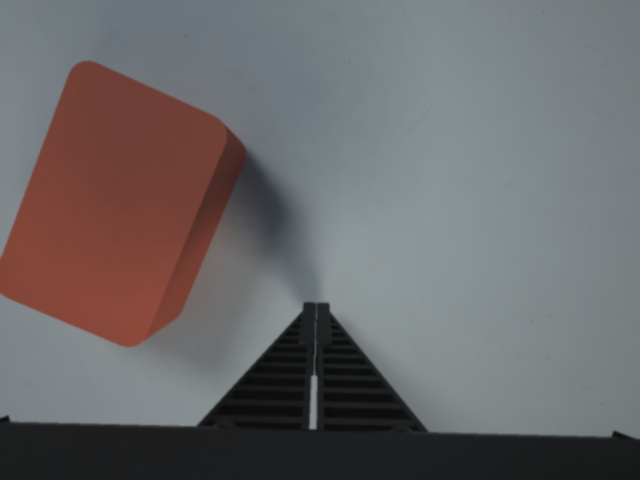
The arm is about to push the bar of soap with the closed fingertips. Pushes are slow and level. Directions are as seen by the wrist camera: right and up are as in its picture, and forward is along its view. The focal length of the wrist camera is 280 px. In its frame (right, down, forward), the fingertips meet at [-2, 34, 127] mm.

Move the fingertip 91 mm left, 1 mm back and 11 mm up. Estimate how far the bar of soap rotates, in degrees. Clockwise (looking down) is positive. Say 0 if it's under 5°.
34
